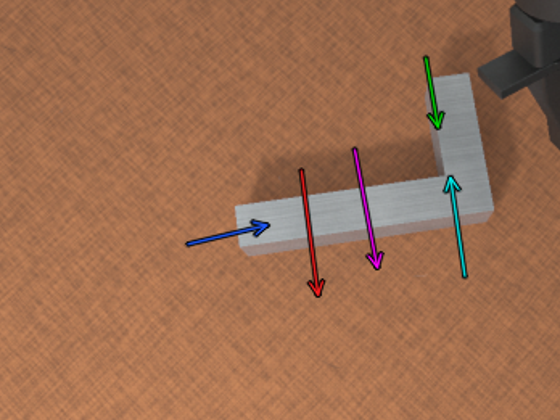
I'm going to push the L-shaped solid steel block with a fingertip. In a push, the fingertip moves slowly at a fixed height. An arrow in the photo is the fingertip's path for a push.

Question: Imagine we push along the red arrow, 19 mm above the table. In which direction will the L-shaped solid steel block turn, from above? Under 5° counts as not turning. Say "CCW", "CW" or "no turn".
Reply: CCW

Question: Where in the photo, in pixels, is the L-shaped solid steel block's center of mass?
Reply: (391, 189)

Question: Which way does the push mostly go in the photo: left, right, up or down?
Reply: down
